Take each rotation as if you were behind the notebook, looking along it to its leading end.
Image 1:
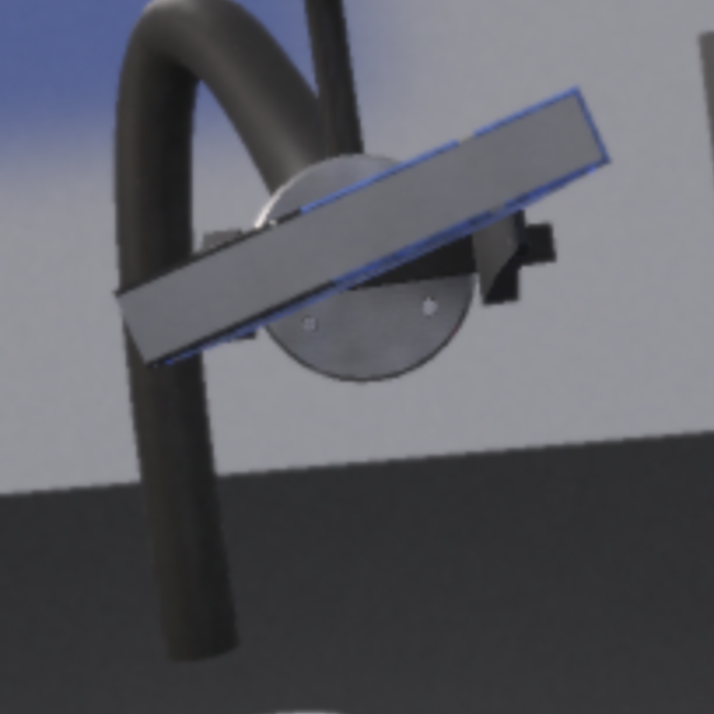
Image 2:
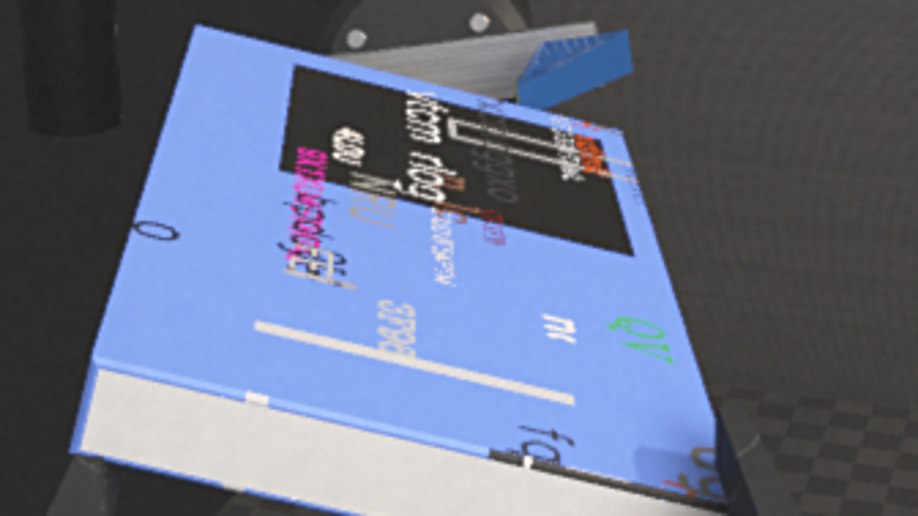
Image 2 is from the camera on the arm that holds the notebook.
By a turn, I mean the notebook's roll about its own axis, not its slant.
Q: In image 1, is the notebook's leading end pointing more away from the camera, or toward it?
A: Toward
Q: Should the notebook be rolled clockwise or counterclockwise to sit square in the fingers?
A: Counterclockwise
